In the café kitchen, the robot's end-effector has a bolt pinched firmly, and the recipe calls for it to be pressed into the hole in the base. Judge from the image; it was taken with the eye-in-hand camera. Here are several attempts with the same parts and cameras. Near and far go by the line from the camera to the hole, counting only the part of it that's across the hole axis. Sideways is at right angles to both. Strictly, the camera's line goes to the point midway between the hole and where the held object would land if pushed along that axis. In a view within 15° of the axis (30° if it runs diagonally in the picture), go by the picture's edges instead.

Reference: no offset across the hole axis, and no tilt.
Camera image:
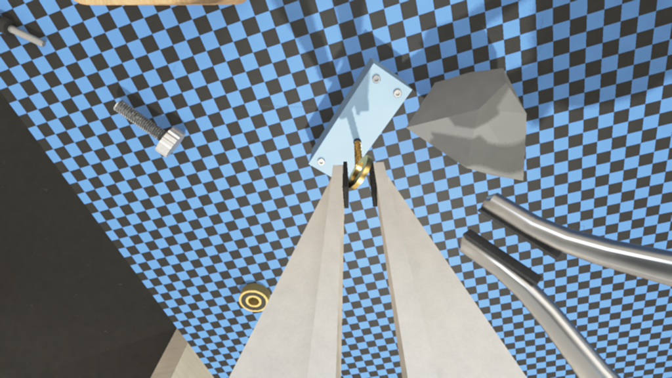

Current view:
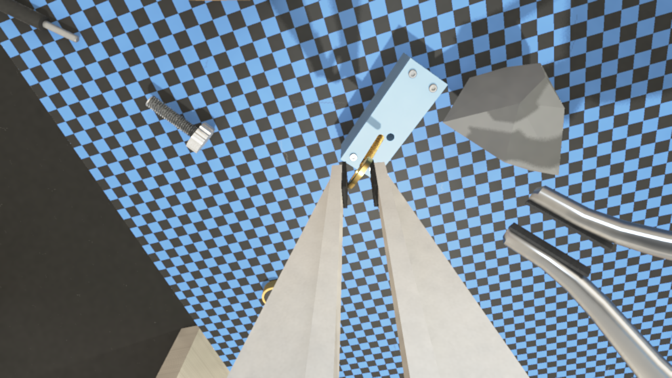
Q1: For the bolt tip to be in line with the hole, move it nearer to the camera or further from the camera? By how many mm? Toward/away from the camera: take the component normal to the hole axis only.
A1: further, 4 mm
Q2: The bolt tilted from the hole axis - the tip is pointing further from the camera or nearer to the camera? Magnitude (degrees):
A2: nearer, 1.3°
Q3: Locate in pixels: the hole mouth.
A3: (390, 137)

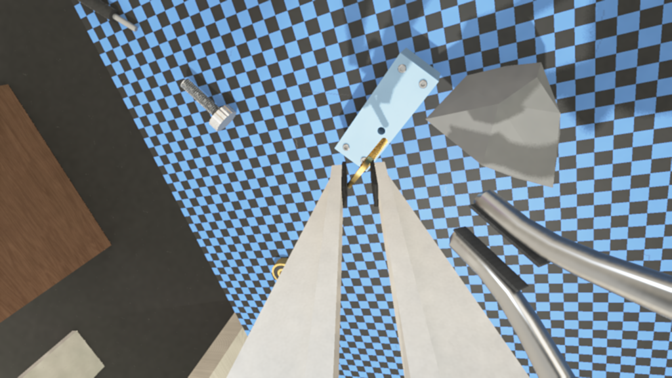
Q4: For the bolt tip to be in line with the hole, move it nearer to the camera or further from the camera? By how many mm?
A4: 0 mm
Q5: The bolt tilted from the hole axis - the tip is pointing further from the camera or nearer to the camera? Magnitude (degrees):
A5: nearer, 7.2°
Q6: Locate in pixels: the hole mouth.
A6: (381, 130)

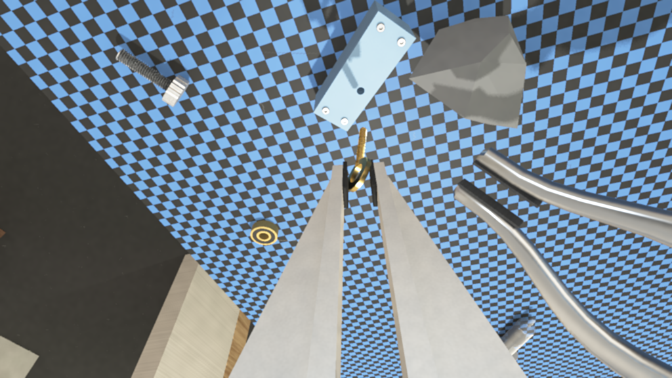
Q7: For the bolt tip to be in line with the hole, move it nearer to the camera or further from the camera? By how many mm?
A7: nearer, 11 mm
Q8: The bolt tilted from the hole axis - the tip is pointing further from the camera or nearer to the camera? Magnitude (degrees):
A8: nearer, 1.6°
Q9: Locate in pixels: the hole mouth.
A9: (360, 90)

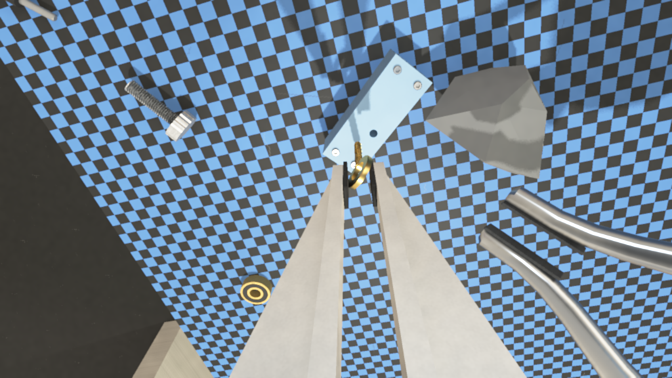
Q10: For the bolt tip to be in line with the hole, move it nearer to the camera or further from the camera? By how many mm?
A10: nearer, 4 mm
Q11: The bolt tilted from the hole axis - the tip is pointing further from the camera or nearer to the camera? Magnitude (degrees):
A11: further, 0.9°
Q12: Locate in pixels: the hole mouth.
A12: (373, 133)

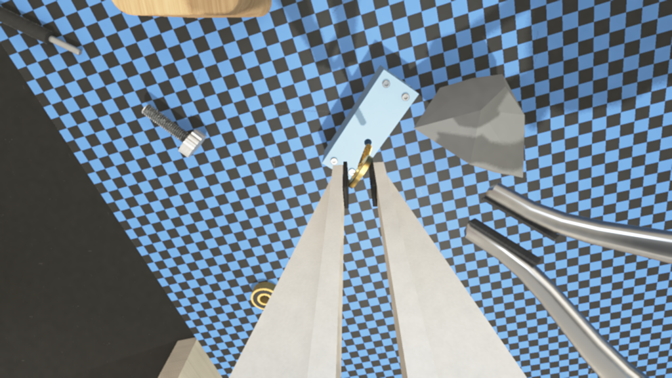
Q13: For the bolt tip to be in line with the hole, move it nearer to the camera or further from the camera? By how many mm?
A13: further, 3 mm
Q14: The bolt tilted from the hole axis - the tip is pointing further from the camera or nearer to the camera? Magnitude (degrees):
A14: further, 2.8°
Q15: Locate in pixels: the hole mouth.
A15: (367, 142)
